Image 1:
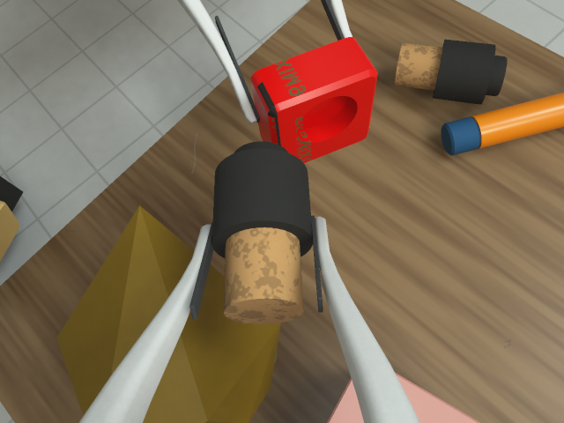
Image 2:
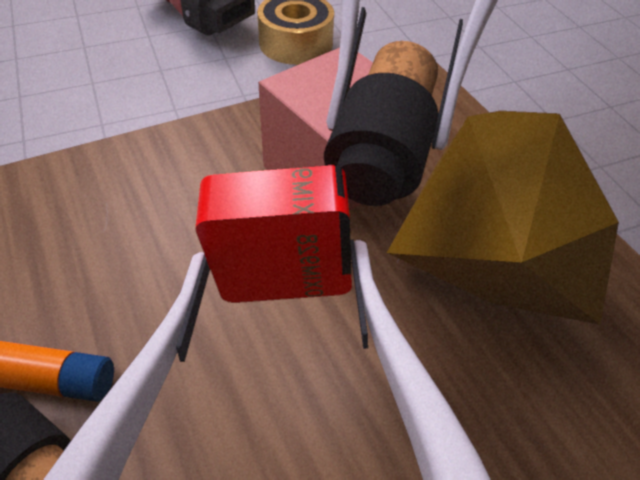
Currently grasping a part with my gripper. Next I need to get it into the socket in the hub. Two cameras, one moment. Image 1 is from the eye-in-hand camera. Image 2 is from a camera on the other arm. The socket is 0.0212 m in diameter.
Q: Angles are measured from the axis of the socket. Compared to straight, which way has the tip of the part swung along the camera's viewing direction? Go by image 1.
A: Away from the camera
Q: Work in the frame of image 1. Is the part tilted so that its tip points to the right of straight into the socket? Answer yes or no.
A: yes
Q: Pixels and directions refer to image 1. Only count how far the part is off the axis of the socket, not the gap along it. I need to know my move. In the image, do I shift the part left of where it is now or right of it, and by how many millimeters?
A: Right of it, 24 mm
